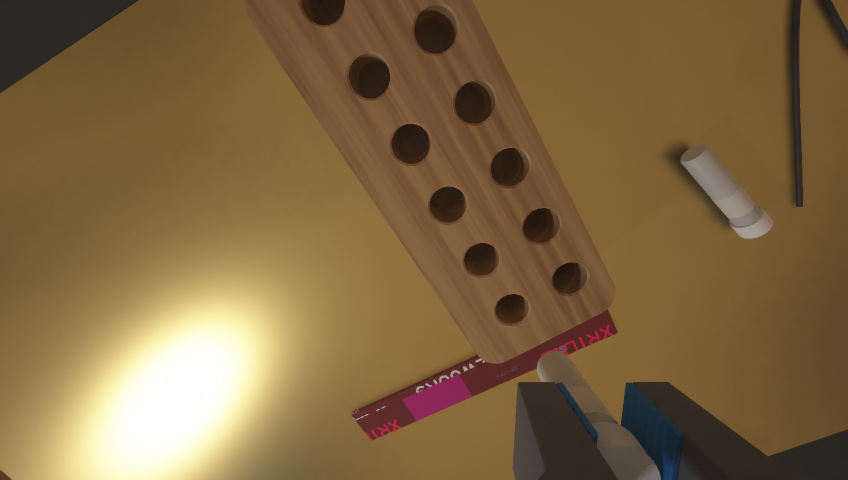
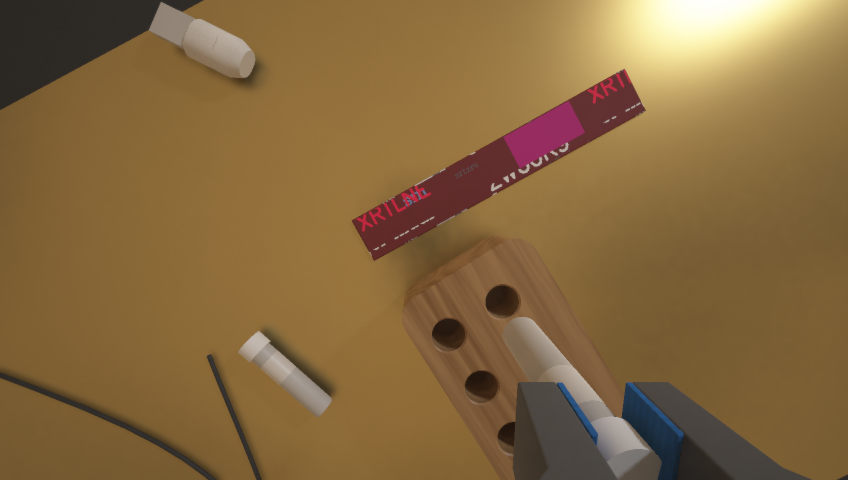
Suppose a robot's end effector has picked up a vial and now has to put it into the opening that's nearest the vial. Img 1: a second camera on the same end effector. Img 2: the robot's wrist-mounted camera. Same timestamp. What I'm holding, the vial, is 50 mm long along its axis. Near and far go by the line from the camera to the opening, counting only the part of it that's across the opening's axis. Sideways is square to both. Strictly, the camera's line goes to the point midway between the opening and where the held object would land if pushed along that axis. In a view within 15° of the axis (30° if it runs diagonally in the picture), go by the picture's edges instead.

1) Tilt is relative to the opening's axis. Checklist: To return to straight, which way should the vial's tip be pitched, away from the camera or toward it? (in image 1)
The tip should be pitched 16° toward the camera.
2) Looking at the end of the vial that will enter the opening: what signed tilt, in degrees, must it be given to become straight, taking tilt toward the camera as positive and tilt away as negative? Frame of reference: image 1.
16°
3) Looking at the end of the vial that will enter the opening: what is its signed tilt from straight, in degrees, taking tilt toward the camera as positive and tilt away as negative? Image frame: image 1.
-16°
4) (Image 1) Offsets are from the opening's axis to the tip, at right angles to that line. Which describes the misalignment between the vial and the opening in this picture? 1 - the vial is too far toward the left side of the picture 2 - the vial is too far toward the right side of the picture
2
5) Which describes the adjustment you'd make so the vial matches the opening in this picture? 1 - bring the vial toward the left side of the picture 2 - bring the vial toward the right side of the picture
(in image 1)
1
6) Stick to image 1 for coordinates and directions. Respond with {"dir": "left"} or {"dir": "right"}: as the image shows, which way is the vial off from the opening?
{"dir": "right"}
